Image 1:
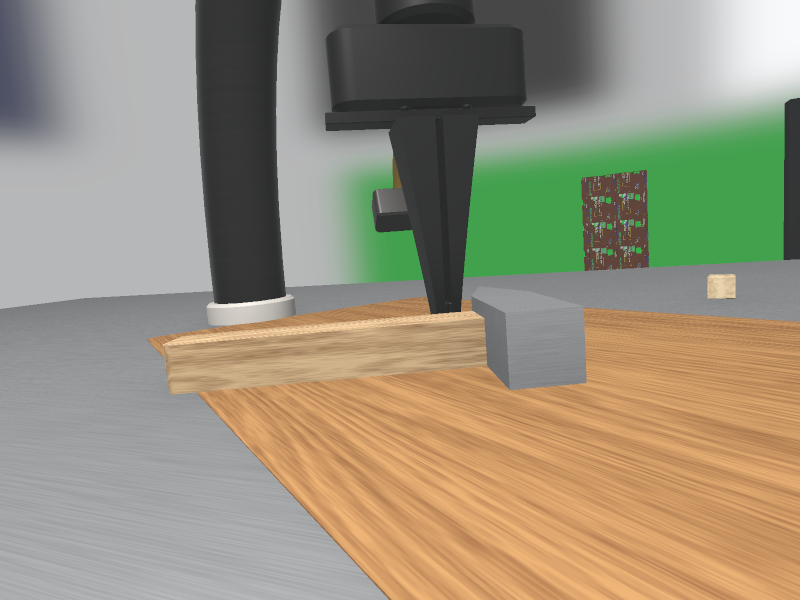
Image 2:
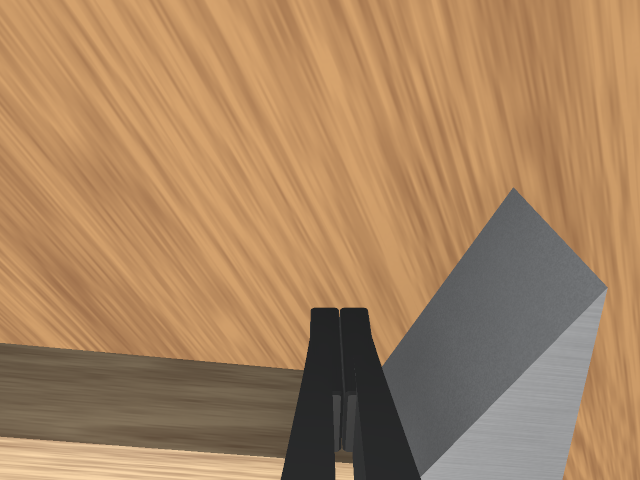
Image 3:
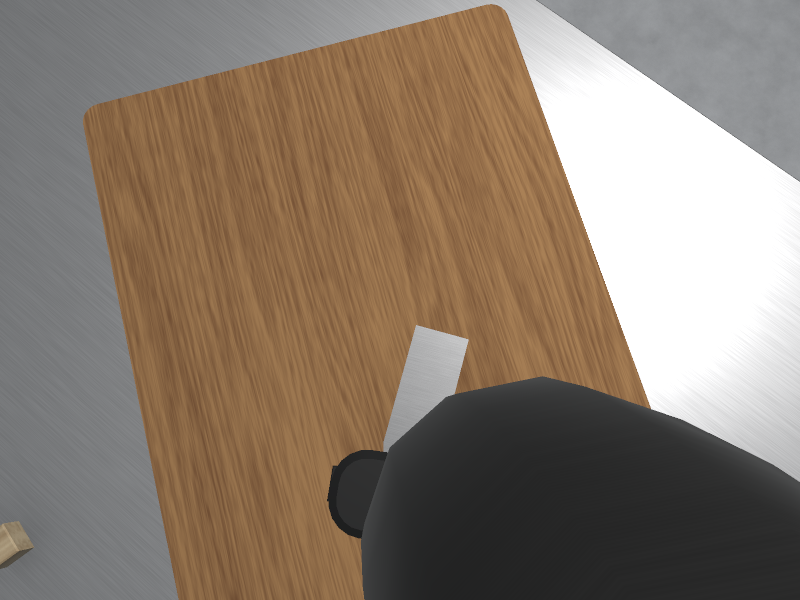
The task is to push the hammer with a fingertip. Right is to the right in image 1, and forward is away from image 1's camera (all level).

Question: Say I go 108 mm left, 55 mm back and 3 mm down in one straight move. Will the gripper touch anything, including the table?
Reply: Yes
